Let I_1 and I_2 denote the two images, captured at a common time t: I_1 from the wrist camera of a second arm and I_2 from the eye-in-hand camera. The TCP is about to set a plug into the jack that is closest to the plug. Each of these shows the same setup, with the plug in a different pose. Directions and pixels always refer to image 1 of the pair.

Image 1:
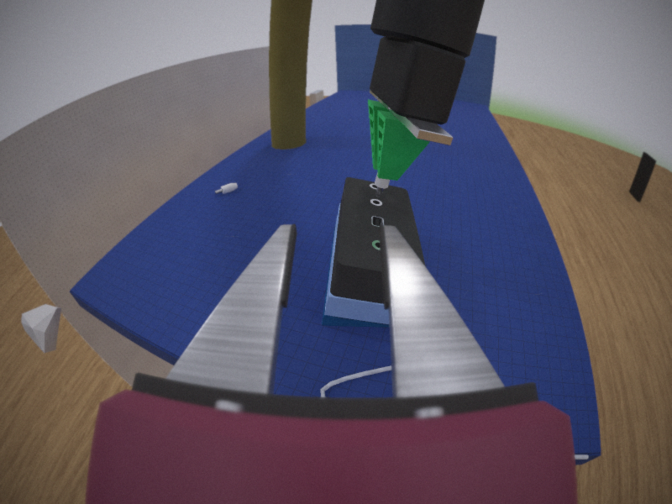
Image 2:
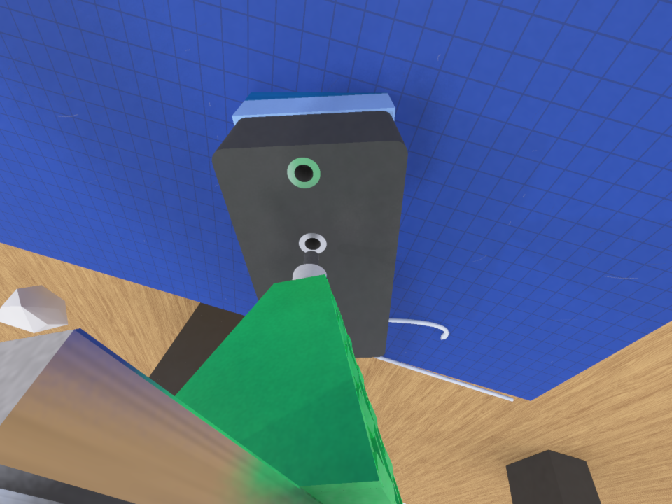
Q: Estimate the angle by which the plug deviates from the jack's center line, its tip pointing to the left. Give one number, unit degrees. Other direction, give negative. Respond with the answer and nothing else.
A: 0
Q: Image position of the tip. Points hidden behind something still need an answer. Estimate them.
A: (378, 196)
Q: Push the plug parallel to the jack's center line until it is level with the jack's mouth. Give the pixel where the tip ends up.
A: (376, 202)
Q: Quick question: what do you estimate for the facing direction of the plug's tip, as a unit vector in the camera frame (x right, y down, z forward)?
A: [-0.17, 0.75, 0.64]

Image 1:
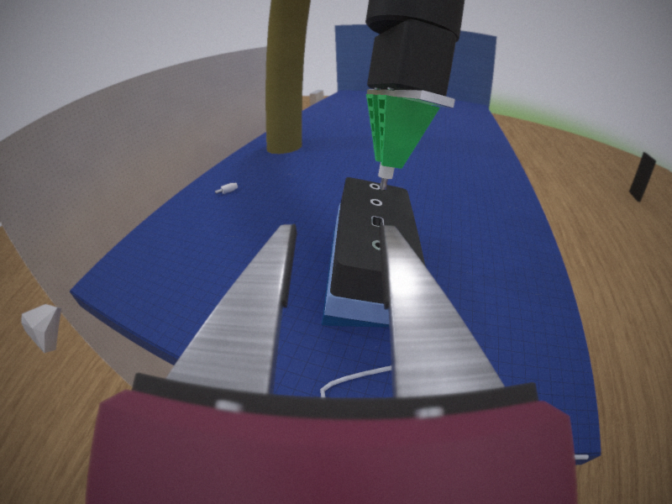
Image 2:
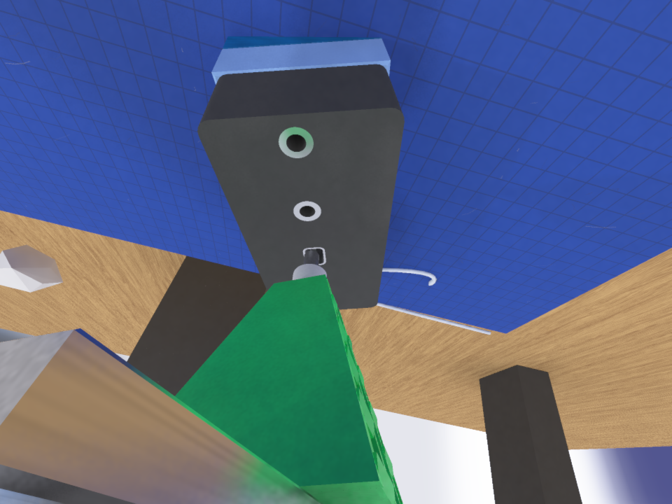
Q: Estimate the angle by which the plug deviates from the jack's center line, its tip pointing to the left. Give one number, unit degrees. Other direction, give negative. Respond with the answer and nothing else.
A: -4
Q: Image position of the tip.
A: (382, 189)
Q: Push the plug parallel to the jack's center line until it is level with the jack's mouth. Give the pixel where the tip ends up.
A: (377, 206)
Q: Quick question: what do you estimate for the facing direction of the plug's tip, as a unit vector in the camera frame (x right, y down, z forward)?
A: [-0.14, 0.87, 0.48]
